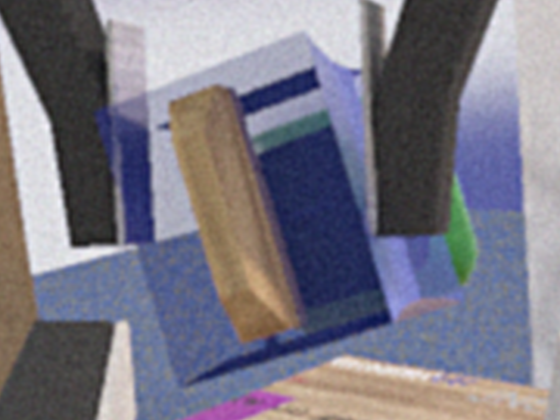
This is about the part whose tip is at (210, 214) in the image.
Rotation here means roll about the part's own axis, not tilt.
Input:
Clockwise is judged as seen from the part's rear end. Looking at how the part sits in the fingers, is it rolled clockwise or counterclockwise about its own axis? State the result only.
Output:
clockwise
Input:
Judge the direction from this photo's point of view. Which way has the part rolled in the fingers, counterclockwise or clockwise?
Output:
counterclockwise
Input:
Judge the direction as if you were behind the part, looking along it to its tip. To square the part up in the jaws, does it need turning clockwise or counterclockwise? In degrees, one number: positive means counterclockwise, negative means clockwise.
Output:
16
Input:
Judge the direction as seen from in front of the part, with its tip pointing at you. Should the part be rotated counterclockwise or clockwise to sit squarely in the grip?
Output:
clockwise
